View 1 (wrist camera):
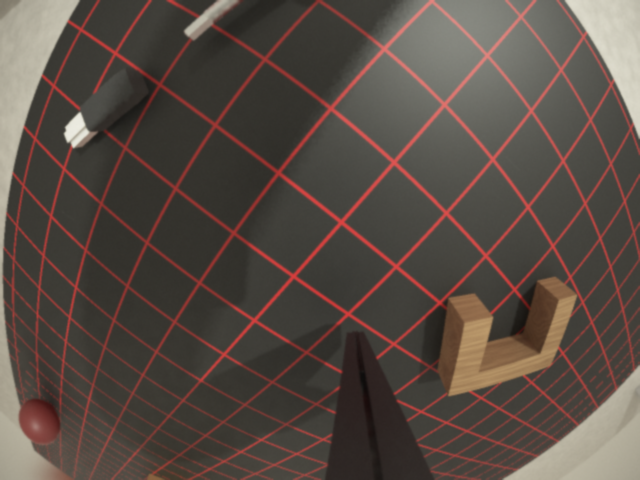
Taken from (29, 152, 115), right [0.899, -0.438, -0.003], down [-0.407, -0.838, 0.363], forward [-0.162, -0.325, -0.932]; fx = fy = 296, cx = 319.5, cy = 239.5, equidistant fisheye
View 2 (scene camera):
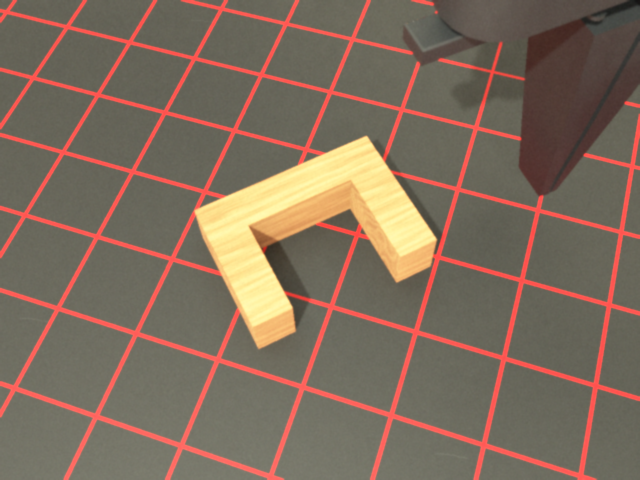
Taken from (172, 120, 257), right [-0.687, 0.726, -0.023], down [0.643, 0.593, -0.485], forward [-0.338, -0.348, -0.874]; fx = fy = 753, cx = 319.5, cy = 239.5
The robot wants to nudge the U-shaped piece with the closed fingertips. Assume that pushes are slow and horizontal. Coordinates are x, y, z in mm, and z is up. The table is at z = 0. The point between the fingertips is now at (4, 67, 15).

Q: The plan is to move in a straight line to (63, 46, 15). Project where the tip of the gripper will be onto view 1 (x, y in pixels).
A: (483, 321)

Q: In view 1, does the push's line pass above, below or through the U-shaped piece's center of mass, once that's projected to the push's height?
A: Above it

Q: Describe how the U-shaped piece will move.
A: It slides, and turns clockwise by about 10° (seen from above).

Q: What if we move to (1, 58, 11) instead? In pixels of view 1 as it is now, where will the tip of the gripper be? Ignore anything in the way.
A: (355, 350)

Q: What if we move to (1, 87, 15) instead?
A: (328, 312)

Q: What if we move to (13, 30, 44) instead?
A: (408, 427)

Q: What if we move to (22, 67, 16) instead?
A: (393, 328)

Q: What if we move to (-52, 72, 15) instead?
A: (243, 370)

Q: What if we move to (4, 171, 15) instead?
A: (228, 115)

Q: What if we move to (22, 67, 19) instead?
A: (393, 333)

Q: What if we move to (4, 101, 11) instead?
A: (320, 277)
